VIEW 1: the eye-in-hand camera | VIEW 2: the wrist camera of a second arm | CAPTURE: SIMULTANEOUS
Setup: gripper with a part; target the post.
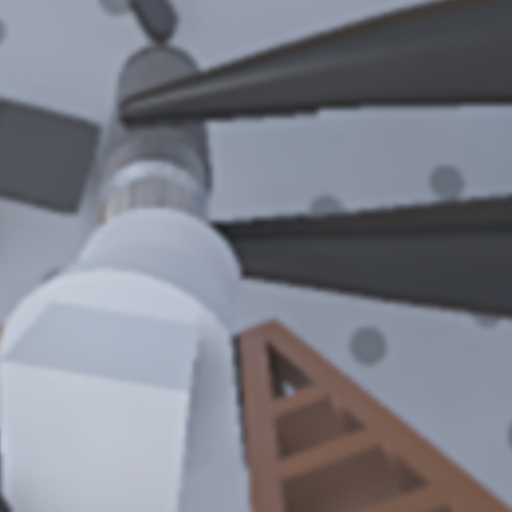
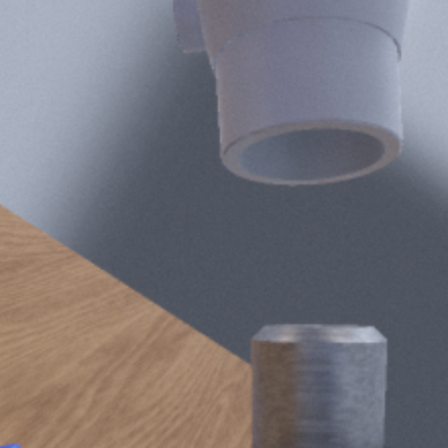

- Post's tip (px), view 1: (152, 219)
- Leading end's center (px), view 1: (160, 282)
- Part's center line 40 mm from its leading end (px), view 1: (102, 429)
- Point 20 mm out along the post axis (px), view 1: (150, 262)
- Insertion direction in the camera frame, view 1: [0.00, -0.49, 0.87]
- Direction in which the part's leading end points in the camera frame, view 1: [0.17, -0.55, 0.82]
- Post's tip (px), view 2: (319, 326)
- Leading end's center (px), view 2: (312, 156)
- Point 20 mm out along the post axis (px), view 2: (322, 188)
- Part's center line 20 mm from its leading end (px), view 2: (303, 15)
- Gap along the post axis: 24.2 mm
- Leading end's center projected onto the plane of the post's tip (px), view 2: (308, 326)
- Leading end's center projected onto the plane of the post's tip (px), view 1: (162, 228)

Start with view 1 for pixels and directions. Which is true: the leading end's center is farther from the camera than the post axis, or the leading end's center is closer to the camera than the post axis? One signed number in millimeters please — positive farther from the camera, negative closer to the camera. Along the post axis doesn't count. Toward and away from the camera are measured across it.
1.6

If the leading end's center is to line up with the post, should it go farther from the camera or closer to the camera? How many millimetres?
Closer, 1.6 mm

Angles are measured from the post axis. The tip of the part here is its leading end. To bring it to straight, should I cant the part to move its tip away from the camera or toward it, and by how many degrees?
Tip away from the camera, 4.8°

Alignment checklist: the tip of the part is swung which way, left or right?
right

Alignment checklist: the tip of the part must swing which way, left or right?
left

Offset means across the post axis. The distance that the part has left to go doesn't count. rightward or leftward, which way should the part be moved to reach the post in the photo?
leftward

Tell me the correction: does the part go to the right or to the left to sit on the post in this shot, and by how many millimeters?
To the left, 1.8 millimeters

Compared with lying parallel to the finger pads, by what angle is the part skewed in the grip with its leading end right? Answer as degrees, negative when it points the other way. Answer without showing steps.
10.8

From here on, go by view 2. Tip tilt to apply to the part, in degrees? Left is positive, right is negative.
+4.6°

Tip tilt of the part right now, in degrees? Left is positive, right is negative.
-4.6°

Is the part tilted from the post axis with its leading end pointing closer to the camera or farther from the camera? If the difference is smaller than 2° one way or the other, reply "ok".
Closer

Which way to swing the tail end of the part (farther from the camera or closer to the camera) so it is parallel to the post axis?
Closer
